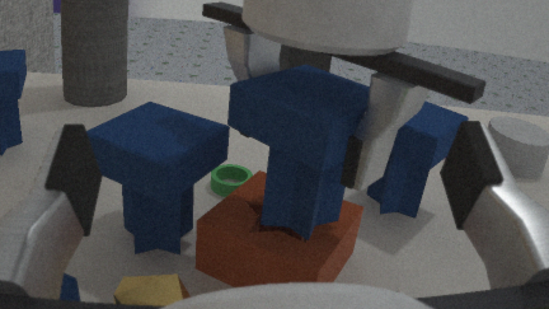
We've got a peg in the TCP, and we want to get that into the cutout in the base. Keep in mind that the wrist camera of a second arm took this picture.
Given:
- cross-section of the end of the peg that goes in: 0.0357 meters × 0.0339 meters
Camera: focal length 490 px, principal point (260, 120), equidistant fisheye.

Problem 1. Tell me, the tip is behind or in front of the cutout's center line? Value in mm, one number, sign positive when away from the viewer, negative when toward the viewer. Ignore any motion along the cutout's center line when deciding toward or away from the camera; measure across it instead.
-2.4
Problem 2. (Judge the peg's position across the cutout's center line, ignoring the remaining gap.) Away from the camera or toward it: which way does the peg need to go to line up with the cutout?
away
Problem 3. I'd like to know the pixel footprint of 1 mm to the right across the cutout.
2.2
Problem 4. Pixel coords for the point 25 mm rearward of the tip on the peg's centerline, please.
(304, 169)
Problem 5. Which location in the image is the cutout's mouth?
(283, 216)
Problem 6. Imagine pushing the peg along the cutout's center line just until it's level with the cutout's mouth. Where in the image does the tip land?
(296, 221)
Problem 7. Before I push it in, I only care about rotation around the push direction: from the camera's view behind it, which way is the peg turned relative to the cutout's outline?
Clockwise
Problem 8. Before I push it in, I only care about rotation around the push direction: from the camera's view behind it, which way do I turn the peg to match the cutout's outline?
Counterclockwise
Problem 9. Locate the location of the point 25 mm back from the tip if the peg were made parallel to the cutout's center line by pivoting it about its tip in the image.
(304, 169)
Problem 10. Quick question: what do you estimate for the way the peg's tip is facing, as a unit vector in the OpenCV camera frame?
[-0.09, 0.91, 0.40]
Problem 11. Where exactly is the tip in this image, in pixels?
(296, 217)
